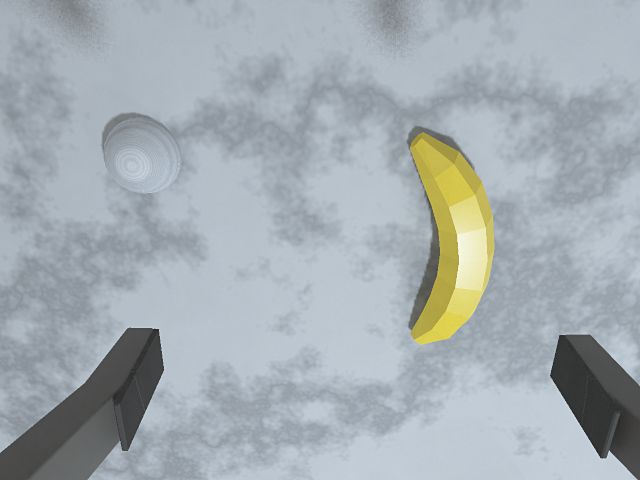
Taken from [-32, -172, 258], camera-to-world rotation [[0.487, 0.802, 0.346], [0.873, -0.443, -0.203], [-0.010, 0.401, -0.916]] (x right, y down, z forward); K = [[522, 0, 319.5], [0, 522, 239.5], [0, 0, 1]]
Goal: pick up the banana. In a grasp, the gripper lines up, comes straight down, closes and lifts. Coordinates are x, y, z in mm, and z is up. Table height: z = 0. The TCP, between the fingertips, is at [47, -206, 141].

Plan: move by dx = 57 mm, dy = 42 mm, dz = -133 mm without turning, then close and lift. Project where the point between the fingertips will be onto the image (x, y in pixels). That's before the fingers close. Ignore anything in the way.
[464, 246]

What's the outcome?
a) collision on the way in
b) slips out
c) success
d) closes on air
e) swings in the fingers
c
